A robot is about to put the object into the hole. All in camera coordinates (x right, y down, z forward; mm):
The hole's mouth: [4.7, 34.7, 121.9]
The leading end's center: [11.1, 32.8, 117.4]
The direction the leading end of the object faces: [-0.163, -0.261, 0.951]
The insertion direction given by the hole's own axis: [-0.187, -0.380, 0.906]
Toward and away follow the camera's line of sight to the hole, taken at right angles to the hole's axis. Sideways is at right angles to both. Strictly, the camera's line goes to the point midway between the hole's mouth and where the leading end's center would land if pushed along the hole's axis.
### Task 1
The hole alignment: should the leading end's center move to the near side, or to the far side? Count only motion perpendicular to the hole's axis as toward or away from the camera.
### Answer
far side

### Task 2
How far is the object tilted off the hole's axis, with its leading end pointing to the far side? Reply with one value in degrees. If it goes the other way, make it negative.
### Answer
7.3

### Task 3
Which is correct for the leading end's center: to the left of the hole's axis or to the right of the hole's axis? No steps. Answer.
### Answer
right
